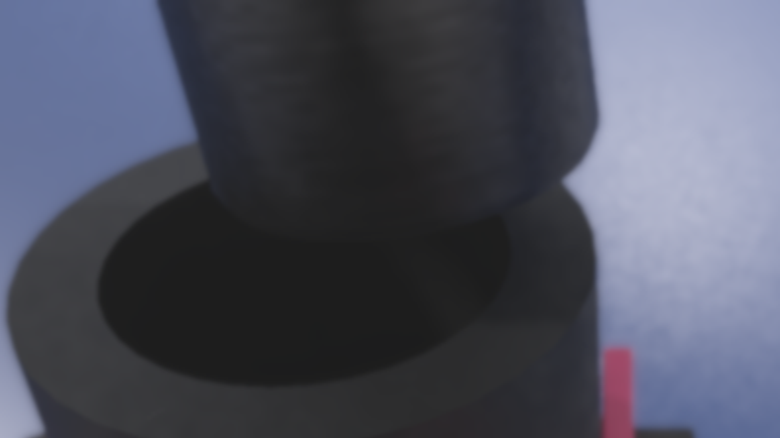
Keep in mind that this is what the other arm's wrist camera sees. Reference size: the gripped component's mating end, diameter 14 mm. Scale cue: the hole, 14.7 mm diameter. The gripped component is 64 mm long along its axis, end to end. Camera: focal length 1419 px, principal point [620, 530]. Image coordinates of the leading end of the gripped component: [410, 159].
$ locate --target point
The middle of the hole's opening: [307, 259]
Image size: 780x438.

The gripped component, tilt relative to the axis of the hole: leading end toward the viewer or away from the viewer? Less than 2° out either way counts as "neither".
toward
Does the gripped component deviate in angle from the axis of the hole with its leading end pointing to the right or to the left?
right
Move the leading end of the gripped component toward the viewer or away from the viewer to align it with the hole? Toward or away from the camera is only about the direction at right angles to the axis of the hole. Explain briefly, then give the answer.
Leading end at [410, 159], hole at [307, 259]
Gap along the axis ≈ 2.6 mm
Pushed straight in, it lands at [417, 222]
Its miss has a component of 23.3 px away from the viewer
Scale that way ≈ 14.95 px/mm
Offset = 23.3 / 14.95 = 1.6 mm
So: toward
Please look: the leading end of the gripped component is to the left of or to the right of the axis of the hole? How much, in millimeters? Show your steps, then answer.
Leading end at [410, 159], hole at [307, 259]
Gap along the axis ≈ 2.6 mm
Pushed straight in, it lands at [417, 222]
Its miss has a component of 114.9 px to the right
Scale that way ≈ 27.67 px/mm
Offset = 114.9 / 27.67 = 4.2 mm
So: 4.2 mm right
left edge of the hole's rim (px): [97, 285]
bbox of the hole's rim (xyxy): [98, 155, 511, 386]
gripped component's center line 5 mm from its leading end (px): [380, 18]
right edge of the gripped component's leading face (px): [589, 125]
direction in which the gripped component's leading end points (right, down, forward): [0.11, 0.80, 0.59]
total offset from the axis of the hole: 4.4 mm
